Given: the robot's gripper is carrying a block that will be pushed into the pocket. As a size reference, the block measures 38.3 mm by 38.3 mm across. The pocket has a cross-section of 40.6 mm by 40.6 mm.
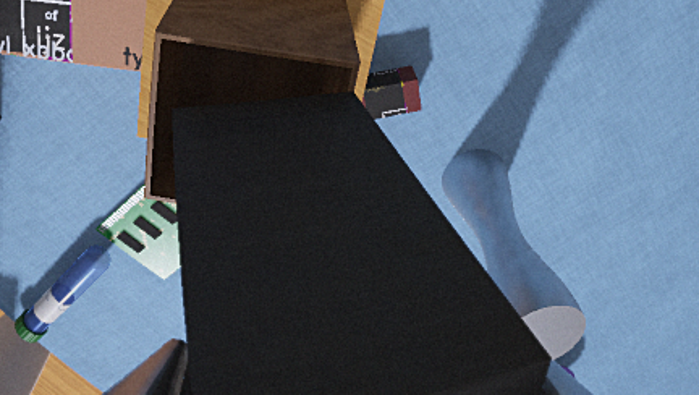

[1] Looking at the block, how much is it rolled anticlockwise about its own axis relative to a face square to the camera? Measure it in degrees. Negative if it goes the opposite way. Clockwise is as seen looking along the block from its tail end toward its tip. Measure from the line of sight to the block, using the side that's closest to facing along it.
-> -12.0
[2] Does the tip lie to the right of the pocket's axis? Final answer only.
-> Yes
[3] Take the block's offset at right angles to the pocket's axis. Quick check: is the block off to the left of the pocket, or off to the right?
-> It's off to the right.
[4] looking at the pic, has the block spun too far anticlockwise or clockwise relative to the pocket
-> anticlockwise
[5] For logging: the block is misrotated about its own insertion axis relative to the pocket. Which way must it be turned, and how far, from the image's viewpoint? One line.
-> clockwise 10.5 degrees
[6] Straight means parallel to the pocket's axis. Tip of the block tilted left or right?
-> Left
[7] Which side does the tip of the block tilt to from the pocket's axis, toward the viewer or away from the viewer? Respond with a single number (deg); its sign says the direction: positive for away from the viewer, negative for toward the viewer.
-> 4.9
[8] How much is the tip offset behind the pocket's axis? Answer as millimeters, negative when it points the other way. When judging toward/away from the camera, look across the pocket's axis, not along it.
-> 7.1
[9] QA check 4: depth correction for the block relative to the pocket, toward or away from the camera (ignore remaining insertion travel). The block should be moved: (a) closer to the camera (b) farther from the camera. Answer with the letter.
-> a
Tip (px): (268, 178)
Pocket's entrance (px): (244, 137)
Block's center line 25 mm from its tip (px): (289, 244)
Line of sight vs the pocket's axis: 30.9°
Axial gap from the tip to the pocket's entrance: 4.9 mm
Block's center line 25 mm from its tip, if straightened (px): (264, 252)
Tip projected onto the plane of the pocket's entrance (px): (269, 166)
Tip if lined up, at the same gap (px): (242, 148)
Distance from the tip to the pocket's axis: 9.4 mm
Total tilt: 11.6°
